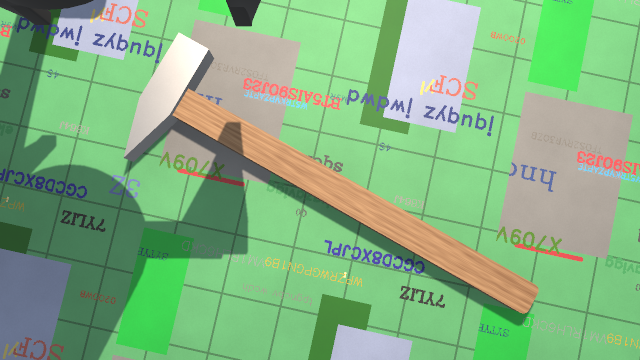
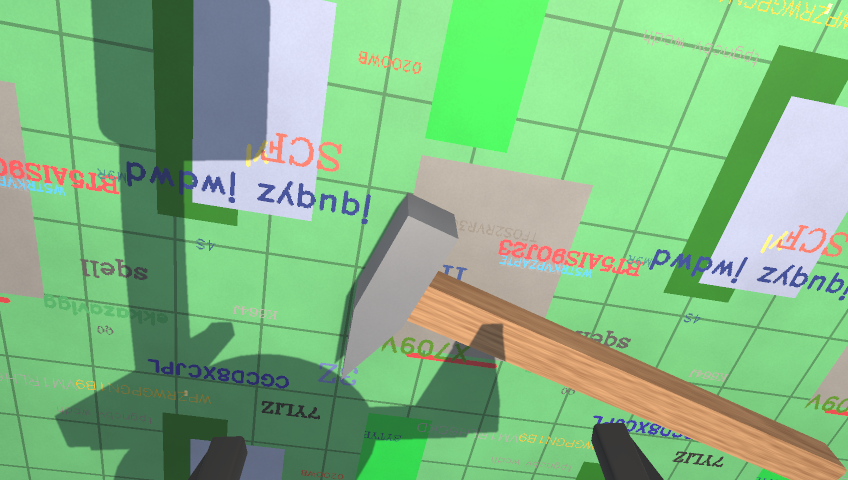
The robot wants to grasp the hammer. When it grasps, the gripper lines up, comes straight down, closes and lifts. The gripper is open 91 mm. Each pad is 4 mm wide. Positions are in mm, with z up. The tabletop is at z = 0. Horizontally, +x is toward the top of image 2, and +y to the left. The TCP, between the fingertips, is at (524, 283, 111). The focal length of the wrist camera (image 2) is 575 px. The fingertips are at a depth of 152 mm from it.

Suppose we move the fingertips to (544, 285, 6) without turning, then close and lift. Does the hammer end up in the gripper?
No
